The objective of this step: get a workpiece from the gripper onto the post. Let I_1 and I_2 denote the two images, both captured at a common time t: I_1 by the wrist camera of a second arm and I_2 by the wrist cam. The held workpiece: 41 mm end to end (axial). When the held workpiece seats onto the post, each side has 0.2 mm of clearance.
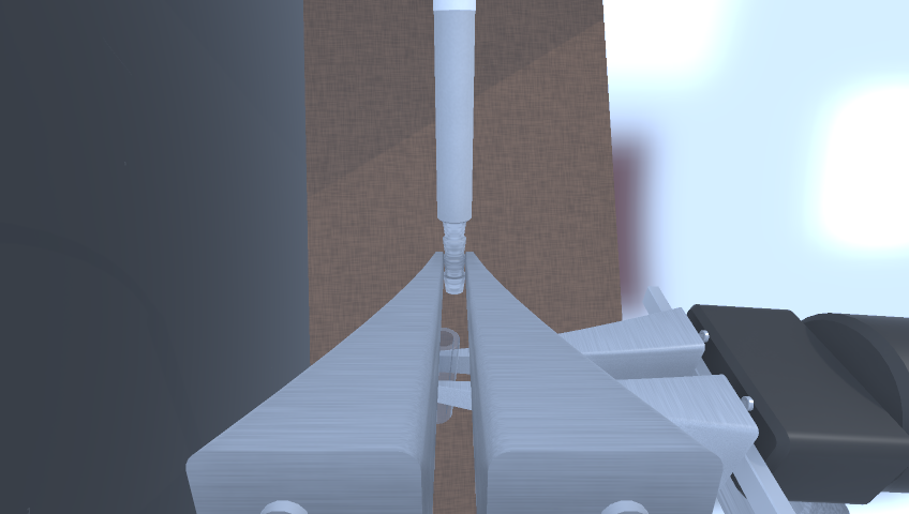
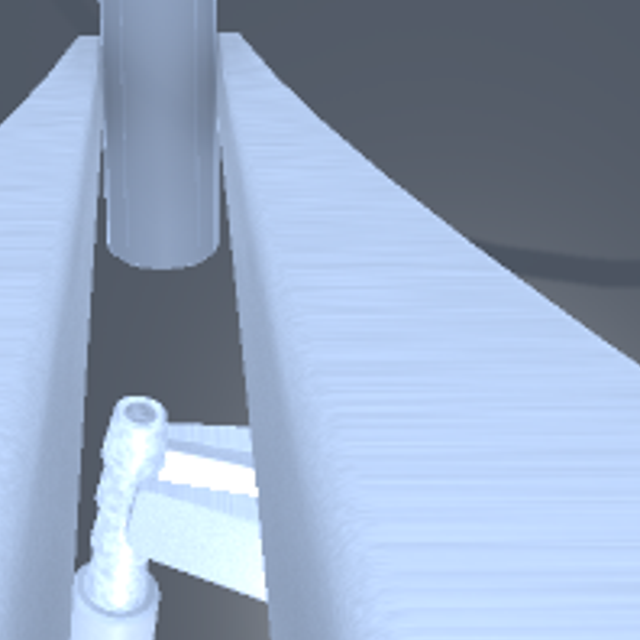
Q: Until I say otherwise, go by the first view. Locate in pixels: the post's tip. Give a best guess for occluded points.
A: (454, 290)
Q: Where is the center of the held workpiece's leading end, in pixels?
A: (442, 338)
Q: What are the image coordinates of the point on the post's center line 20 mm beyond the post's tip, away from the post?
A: (454, 337)
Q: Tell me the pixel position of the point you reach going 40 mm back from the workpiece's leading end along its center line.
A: (437, 409)
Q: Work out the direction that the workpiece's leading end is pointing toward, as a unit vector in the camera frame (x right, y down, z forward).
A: [0.07, -0.83, -0.55]
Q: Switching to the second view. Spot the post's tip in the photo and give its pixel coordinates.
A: (140, 412)
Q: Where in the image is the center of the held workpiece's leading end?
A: (162, 243)
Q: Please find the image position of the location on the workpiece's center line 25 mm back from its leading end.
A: (158, 35)
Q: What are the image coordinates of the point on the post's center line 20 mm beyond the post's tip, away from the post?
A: (160, 266)
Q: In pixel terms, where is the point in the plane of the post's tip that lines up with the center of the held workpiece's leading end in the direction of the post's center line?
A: (142, 390)
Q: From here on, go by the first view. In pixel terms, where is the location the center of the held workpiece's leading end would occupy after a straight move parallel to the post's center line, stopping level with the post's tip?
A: (442, 290)
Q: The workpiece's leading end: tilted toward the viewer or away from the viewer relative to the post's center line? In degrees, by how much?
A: toward, 8°
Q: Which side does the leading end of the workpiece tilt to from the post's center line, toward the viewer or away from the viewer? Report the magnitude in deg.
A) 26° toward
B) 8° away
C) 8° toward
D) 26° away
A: C
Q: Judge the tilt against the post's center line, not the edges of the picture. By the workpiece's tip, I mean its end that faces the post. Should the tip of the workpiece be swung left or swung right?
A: It should be swung left.
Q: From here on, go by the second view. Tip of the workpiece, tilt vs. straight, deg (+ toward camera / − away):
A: 4°
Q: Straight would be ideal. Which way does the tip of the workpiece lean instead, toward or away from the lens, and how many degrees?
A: Toward the lens, 4°
